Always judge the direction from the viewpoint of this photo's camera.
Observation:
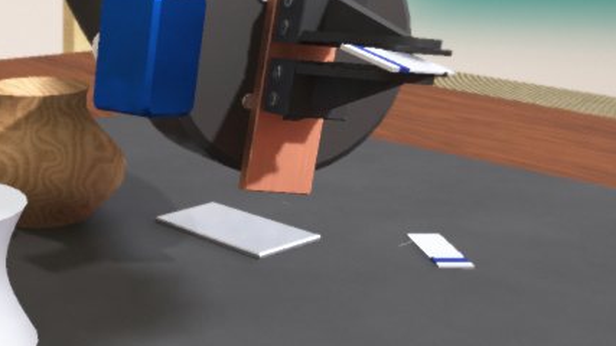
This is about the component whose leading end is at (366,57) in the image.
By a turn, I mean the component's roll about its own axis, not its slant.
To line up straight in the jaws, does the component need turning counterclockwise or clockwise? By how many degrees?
18° counterclockwise
